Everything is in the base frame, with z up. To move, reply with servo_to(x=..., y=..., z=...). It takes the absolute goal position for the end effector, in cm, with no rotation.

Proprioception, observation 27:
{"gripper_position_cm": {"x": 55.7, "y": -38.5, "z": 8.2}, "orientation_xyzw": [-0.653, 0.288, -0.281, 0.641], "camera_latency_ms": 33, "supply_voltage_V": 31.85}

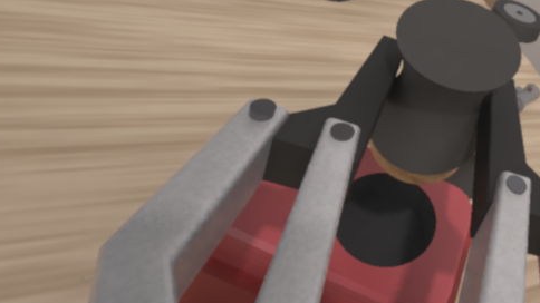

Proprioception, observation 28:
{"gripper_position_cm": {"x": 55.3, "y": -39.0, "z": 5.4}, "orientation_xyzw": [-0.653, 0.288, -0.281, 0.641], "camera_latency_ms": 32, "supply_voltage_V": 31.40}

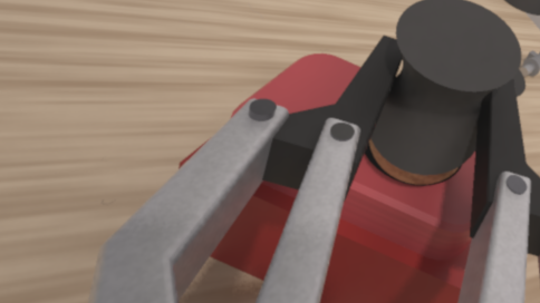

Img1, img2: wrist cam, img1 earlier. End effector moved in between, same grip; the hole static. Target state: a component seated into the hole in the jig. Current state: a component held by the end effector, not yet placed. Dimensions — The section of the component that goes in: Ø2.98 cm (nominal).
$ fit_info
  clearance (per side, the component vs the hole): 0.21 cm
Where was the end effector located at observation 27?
{"x": 55.7, "y": -38.5, "z": 8.2}
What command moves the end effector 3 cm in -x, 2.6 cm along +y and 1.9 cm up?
servo_to(x=52.3, y=-36.4, z=7.3)
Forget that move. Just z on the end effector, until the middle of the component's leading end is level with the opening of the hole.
servo_to(x=55.3, y=-39.0, z=5.2)
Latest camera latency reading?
32 ms
